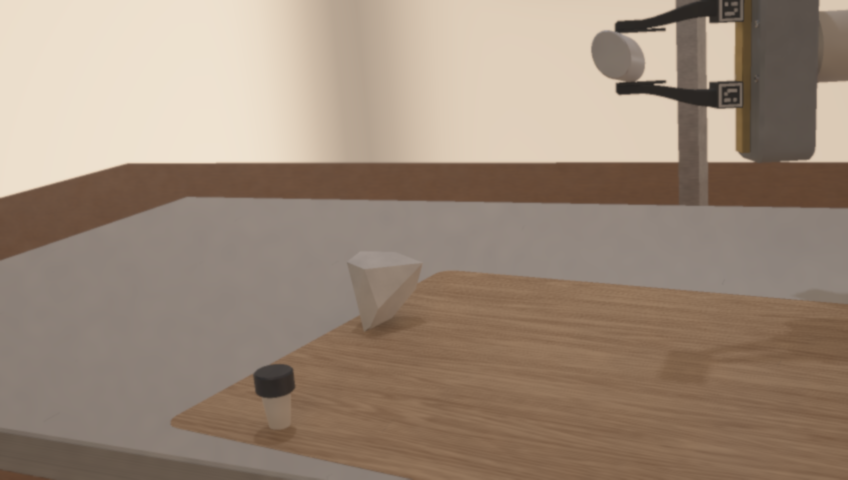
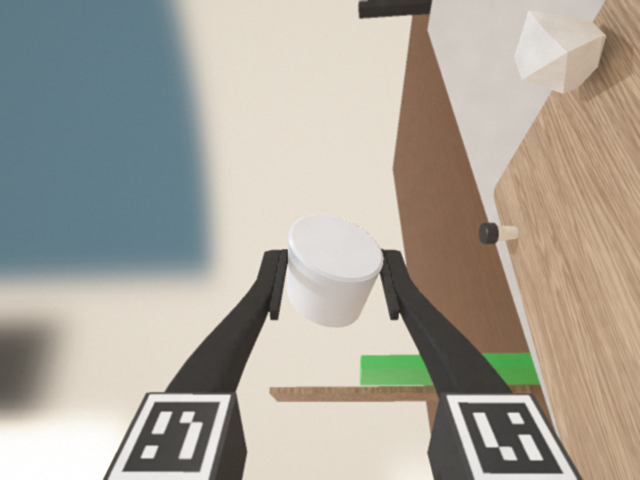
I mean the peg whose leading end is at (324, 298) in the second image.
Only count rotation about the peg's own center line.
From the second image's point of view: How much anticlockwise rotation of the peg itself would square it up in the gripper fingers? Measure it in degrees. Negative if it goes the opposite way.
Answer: 28
